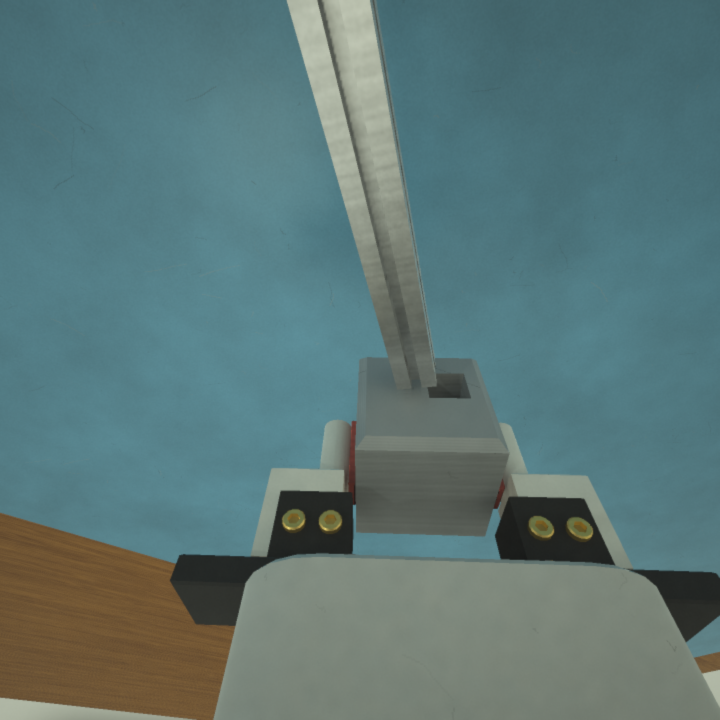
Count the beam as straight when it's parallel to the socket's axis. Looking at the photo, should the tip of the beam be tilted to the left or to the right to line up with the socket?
To the left.
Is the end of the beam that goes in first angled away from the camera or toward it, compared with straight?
away
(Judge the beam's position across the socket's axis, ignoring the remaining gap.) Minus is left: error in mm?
-8.3 mm
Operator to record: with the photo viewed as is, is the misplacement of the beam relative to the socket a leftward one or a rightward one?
Leftward
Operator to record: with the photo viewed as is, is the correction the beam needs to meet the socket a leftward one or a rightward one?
Rightward
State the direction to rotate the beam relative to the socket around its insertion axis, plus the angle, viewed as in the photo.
counterclockwise, 4.5°
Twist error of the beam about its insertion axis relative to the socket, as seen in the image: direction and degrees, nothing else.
clockwise 4.5°
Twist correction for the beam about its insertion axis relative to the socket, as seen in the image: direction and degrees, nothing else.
counterclockwise 4.5°
